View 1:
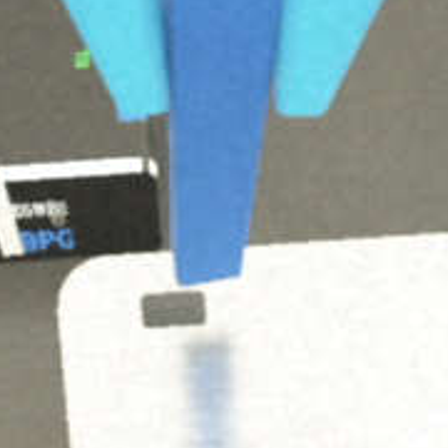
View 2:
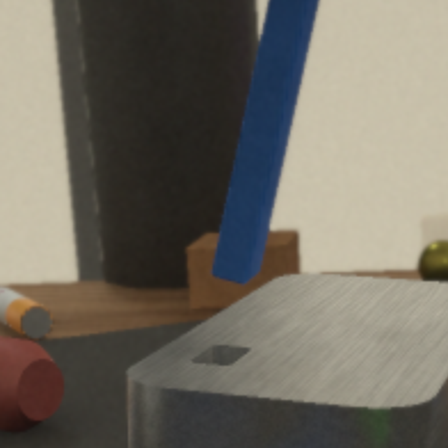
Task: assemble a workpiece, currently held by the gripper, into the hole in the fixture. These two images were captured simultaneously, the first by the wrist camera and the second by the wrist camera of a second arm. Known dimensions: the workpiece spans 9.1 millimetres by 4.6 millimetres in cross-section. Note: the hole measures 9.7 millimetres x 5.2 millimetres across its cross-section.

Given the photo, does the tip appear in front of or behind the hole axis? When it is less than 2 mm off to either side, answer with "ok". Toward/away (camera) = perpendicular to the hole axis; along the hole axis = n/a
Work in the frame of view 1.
ok

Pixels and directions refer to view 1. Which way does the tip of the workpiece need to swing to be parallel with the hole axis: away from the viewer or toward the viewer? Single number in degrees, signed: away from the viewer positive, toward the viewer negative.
-11.5

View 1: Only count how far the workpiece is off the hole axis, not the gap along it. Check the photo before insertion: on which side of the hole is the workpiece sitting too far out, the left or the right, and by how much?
The right, 4.8 mm

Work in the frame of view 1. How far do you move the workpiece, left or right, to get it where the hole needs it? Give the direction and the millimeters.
4.8 mm left
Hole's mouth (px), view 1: (173, 309)
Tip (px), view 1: (206, 265)
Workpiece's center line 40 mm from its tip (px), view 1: (218, 67)
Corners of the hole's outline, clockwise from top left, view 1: (138, 293), (205, 288), (208, 325), (141, 329)
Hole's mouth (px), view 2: (221, 355)
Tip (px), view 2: (235, 274)
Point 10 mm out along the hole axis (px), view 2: (222, 274)
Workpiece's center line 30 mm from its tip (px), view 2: (288, 29)
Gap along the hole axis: 9.2 mm
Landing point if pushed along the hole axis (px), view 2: (234, 346)
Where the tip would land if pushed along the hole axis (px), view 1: (207, 307)

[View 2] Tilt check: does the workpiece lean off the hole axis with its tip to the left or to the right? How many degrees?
Left, 11.2°

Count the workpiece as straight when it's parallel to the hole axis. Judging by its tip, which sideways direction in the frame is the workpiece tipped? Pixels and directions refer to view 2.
Left

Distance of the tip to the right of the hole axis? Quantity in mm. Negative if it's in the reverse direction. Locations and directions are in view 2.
+1.6

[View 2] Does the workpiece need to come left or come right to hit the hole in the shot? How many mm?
Left, 1.6 mm
